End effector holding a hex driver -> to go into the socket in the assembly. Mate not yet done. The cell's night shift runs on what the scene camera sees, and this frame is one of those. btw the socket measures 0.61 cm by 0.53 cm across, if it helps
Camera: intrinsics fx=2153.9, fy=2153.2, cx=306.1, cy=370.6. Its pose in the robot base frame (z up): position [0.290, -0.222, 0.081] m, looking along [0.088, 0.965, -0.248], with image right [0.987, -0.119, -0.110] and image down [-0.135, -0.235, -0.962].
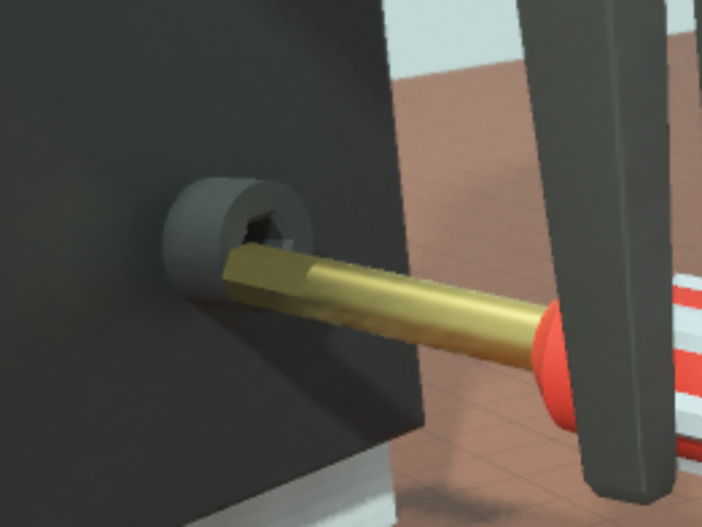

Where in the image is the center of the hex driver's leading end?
[238, 270]
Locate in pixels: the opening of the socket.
[266, 246]
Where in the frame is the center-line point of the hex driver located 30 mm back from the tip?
[503, 331]
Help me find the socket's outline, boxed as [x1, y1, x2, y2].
[245, 217, 288, 276]
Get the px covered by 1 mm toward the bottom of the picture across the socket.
10.4
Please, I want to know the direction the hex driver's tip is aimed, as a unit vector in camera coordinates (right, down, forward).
[-0.78, -0.20, 0.59]
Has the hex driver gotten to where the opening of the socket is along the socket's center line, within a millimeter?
Yes
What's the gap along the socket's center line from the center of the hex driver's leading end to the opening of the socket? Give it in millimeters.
1 mm
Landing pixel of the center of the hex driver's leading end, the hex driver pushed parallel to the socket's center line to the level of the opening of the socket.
[234, 270]
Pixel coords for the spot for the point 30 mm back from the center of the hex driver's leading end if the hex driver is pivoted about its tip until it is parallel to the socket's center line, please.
[482, 293]
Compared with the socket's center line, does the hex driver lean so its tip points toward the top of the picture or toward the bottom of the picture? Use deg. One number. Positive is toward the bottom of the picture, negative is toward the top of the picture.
-6.0
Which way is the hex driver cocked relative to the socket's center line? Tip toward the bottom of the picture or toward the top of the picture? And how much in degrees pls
Up, 6.0°
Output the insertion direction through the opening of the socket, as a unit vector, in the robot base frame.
[-0.63, 0.78, 0.00]
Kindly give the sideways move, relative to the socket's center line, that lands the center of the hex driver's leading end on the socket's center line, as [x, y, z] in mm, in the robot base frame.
[3.6, 2.9, 1.3]
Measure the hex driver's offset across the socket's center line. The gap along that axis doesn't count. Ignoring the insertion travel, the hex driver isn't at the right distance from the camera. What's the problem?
It's too close to the camera.
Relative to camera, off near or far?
Near
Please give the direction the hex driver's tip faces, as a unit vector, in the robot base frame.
[-0.69, 0.71, 0.13]
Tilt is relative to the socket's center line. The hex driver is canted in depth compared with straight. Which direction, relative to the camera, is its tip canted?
Toward the camera
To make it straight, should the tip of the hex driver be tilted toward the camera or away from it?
The tip should be tilted 7.3° away from the camera.
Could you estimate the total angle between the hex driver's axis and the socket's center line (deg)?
9.4°
